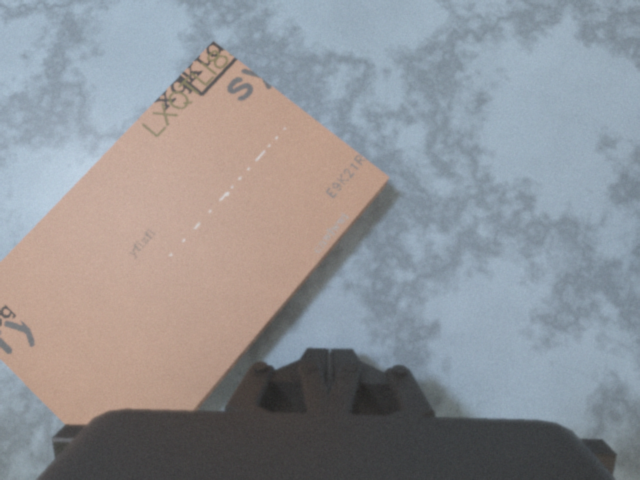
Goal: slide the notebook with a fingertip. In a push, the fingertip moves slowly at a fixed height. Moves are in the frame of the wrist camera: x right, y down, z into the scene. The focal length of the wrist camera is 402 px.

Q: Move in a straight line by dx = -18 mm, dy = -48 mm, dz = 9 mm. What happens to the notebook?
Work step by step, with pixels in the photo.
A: The push goes from (329, 377) to (280, 241).
In the photo, it goes mostly up.
The center of mass is at (180, 245).
The push's line passes right of the center of mass.
Pushing up, right of the center of mass, turns it counterclockwise.
Answer: It slides, and turns counterclockwise by about 20° (seen from above).
